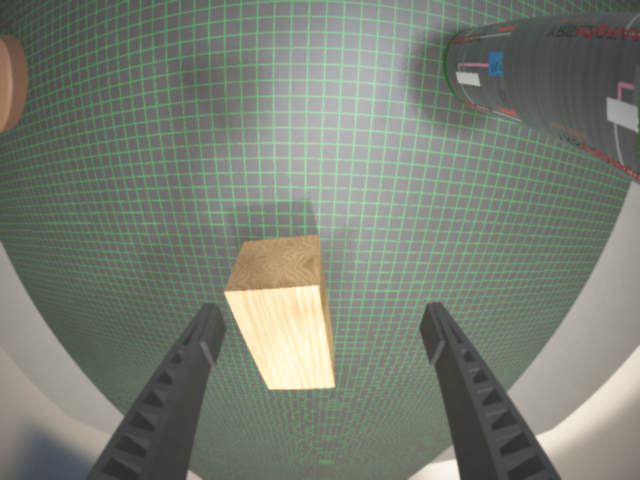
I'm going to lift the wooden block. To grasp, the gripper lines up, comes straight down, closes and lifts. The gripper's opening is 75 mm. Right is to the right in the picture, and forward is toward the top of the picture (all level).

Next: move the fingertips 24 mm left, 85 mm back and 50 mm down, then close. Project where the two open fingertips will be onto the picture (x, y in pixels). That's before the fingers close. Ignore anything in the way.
(234, 344) and (341, 347)

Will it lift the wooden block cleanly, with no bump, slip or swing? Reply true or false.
true

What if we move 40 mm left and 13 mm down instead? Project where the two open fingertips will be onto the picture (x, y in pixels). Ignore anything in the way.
(148, 289) and (315, 295)

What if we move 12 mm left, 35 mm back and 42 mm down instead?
(234, 303) and (368, 304)

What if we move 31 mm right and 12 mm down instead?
(307, 297) and (480, 291)

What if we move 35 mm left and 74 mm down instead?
(202, 222) and (327, 220)
